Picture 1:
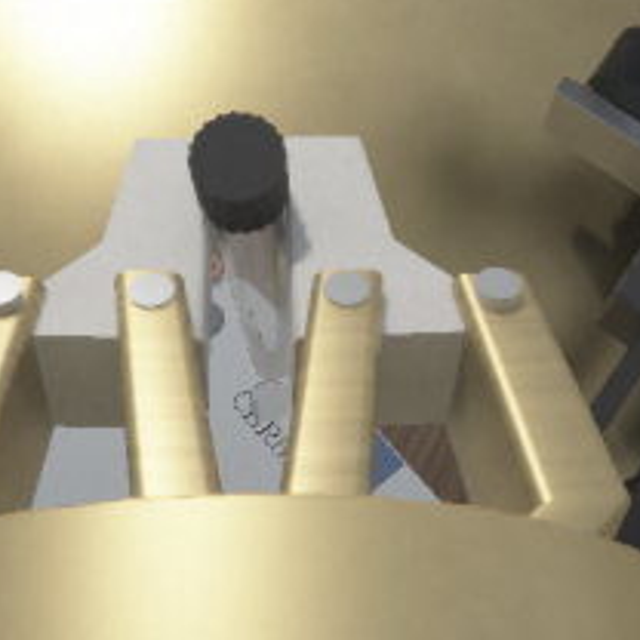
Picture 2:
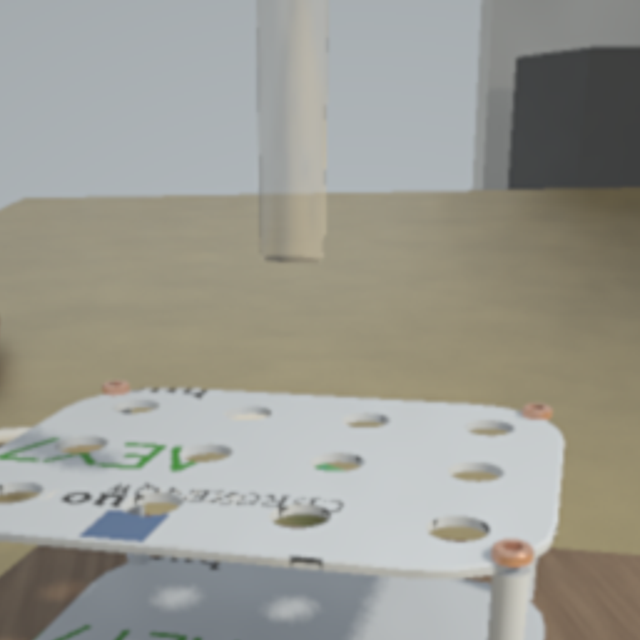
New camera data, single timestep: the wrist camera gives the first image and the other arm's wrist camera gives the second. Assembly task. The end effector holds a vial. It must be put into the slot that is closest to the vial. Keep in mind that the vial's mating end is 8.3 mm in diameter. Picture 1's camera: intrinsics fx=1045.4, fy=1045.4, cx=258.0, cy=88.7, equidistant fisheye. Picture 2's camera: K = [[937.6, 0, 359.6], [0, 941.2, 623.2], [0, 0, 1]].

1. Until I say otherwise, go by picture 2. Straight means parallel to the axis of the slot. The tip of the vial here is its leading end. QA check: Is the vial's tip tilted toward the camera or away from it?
The tip is tilted 2° toward the camera.
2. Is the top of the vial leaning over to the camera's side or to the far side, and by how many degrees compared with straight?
To the far side, 2 degrees.
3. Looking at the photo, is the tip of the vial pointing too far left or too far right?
It's pointing too far left.
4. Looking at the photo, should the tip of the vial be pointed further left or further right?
It should be pointed further right.
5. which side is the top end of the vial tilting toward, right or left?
right
